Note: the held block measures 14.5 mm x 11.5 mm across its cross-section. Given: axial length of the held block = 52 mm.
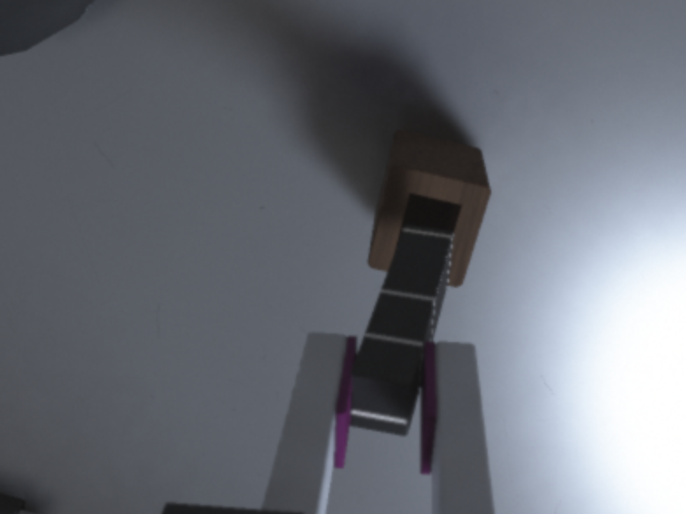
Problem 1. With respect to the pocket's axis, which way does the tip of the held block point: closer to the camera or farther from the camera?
Closer

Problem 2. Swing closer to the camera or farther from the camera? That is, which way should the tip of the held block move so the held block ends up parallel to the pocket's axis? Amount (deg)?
Farther, 11.0°

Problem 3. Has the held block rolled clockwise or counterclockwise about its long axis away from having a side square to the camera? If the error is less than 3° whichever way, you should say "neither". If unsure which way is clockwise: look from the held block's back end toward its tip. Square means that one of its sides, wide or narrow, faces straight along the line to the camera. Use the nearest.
Counterclockwise

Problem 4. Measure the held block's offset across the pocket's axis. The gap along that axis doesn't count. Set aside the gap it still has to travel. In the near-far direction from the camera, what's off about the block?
It's too far from the camera.

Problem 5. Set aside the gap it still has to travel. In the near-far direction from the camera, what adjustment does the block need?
Move it nearer the camera.

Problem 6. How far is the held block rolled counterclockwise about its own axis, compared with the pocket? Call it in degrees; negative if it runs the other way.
9.7

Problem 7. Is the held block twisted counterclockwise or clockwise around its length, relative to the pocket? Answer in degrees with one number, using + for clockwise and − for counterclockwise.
-9.7

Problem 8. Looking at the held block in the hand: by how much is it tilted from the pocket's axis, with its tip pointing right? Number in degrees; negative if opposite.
10.5

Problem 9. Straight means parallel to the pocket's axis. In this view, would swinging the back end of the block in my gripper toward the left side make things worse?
Yes
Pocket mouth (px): (427, 228)
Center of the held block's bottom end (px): (427, 252)
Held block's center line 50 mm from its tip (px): (381, 400)
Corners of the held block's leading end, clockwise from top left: (405, 223), (454, 230), (448, 280), (402, 273)
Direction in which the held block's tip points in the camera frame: [0.22, -0.63, 0.75]
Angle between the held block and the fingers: 15.1°
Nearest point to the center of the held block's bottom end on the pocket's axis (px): (428, 247)
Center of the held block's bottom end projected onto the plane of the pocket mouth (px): (427, 233)
